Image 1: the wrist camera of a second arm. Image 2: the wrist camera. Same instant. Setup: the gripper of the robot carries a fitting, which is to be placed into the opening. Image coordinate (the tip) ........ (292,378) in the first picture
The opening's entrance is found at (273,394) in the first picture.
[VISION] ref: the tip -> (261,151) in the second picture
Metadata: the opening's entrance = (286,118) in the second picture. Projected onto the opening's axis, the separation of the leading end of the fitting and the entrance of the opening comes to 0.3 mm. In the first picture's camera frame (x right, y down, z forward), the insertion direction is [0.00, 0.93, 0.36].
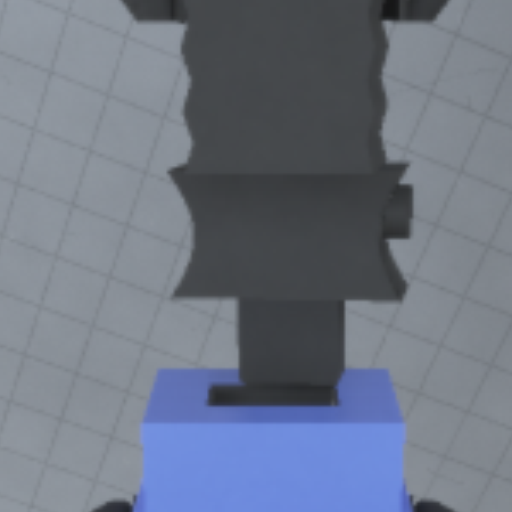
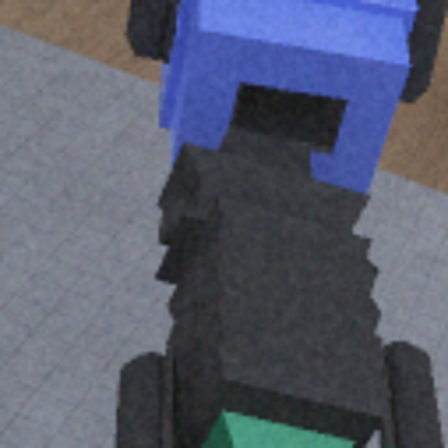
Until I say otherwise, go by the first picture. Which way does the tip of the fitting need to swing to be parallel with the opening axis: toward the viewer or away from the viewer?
Away
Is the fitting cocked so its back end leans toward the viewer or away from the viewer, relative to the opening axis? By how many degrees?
2° away
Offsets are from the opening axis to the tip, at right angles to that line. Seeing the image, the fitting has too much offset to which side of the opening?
The right
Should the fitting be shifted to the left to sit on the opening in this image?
Yes
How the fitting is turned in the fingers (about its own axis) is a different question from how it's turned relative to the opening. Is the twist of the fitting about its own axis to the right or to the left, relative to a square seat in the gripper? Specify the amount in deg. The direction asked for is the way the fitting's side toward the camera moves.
23° left
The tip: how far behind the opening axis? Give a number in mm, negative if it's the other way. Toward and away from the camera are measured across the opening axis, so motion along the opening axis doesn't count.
+4.8
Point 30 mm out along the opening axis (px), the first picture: (273,76)
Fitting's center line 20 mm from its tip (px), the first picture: (291,177)
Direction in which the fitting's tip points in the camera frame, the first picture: [0.01, 0.95, 0.33]
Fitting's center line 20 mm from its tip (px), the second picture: (266,267)
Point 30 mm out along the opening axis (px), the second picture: (298,292)
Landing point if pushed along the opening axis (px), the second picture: (261,149)
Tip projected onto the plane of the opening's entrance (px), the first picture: (292,381)
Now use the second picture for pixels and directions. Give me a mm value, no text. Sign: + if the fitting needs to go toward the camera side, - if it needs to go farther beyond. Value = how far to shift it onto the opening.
4.1
